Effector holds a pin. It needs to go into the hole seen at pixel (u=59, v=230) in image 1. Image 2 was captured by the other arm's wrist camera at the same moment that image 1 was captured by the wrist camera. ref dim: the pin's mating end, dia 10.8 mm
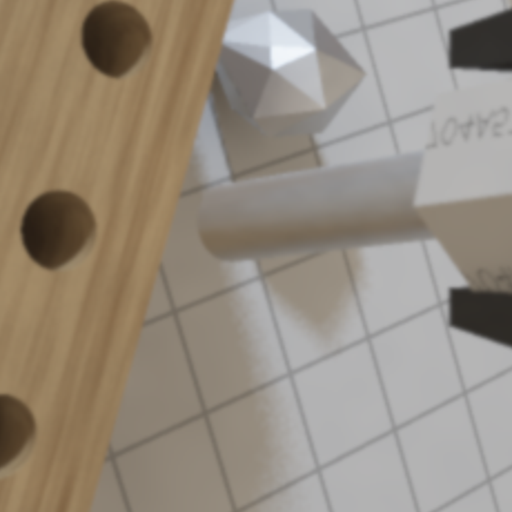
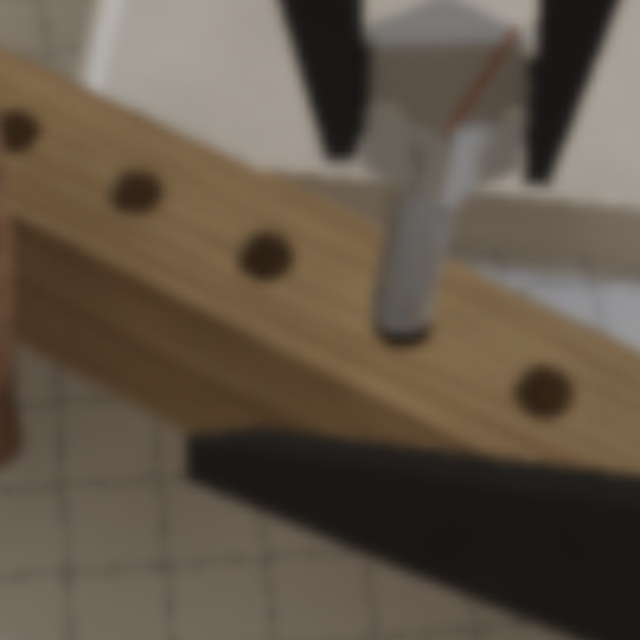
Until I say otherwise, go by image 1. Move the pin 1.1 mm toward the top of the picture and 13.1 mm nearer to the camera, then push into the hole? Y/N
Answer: No. Swing the pin's rear end 3.7° nearer to the camera, pivoting on its tip. Then make that move, and guide it straight in.
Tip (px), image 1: [230, 223]
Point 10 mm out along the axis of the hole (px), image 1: [91, 227]
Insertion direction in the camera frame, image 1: [-0.67, 0.07, 0.74]
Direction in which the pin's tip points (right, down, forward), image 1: [-0.71, 0.10, 0.70]
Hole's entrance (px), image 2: [402, 322]
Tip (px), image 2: [400, 306]
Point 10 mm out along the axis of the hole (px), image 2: [406, 293]
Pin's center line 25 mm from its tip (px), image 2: [416, 229]
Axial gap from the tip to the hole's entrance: 24.7 mm
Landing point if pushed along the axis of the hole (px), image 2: [390, 380]
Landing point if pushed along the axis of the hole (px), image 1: [141, 230]
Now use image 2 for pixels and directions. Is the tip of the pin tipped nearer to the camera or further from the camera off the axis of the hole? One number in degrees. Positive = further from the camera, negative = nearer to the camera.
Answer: 3.6
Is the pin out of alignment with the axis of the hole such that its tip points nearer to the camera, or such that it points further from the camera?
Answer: Further
